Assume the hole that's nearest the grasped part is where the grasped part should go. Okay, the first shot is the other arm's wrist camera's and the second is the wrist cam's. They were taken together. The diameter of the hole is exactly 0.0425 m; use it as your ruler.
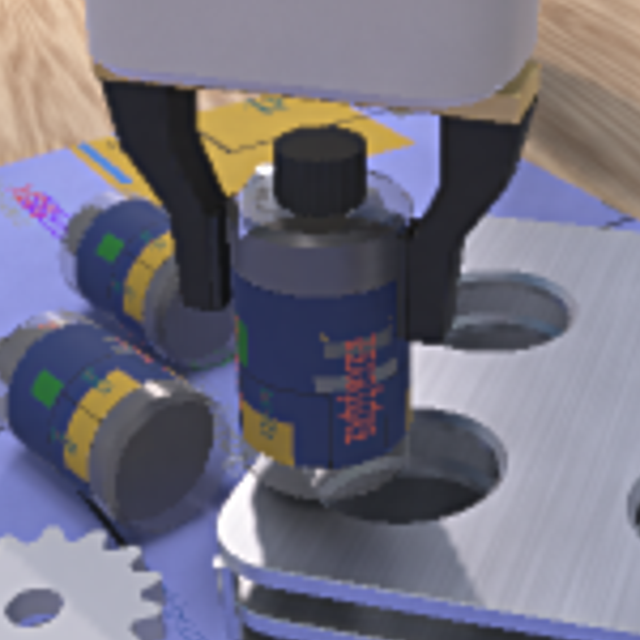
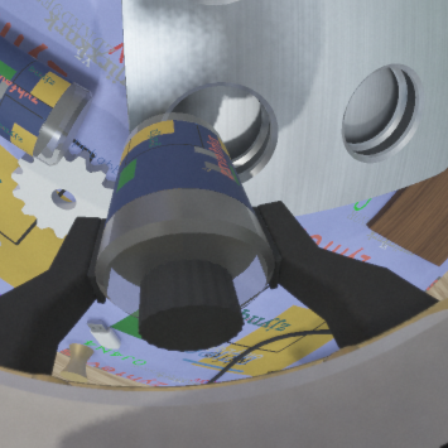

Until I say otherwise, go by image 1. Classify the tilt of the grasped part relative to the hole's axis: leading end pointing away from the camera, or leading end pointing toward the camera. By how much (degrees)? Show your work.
Leading end at (326, 454)
50 mm back along its center line: (321, 256)
If it were straight, that would be at (309, 255)
The difference has a component of 1.9 px toward the camera
At about 2.12 px/mm, that's 1.9 / 2.12 = 0.9 mm
Its back end leans asin(0.9 / 50) = 1° that way, so its leading end points away from the camera
Final answer: Away, 1°
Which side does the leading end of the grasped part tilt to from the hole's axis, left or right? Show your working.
Leading end at (326, 454)
50 mm back along its center line: (321, 256)
If it were straight, that would be at (309, 255)
The difference has a component of 12.3 px right
At about 4.81 px/mm, that's 12.3 / 4.81 = 2.6 mm
Its back end leans asin(2.6 / 50) = 3° that way, so its leading end points left
Final answer: Left
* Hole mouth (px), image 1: (405, 462)
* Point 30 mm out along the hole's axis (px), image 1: (399, 347)
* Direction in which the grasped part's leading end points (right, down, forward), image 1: [-0.04, 0.83, 0.56]
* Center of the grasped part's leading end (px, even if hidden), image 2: (174, 156)
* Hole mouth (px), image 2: (219, 139)
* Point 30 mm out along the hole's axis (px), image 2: (230, 181)
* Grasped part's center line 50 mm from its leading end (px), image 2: (182, 246)
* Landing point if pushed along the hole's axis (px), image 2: (174, 153)
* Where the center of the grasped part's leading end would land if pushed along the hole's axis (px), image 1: (326, 463)
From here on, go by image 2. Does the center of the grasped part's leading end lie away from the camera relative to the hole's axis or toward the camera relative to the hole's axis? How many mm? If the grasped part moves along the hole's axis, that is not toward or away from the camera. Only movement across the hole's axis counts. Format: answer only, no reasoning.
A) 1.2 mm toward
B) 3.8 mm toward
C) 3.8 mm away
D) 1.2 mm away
C
